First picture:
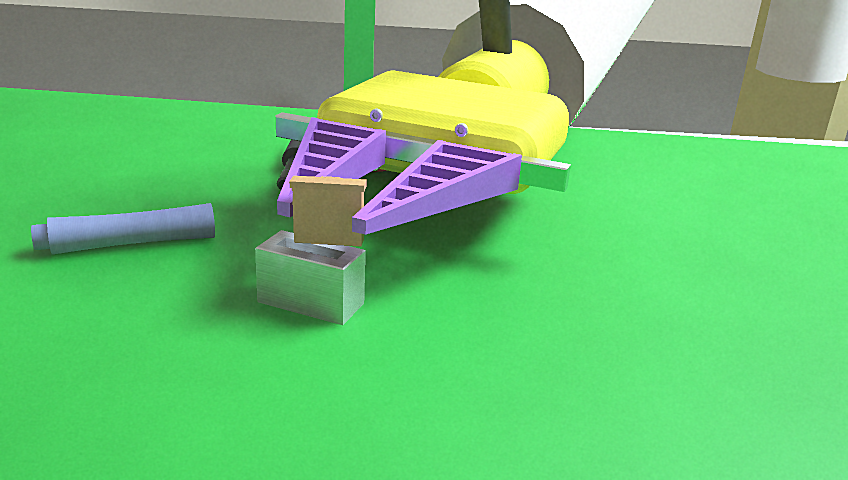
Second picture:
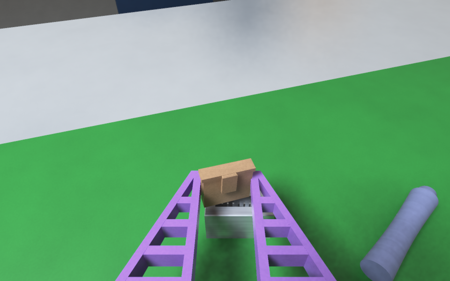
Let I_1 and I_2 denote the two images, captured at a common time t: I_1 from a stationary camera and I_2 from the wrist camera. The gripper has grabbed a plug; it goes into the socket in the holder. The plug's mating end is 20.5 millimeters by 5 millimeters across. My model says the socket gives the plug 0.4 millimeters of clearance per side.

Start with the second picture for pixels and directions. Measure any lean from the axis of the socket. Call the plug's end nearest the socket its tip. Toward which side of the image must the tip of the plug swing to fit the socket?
Right
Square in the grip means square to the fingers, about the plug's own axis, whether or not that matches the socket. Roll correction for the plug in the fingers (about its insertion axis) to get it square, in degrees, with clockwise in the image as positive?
18°
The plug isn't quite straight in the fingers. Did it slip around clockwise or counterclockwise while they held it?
It slipped around counterclockwise, 18 degrees.
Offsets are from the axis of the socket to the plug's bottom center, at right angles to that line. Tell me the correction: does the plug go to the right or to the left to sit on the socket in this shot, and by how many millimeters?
To the right, 6.1 millimeters
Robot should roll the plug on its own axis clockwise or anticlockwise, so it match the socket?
clockwise
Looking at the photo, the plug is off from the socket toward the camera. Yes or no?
Yes
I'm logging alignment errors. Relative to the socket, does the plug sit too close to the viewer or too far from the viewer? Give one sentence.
It sits too close to the viewer.
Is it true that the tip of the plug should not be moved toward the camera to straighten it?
No
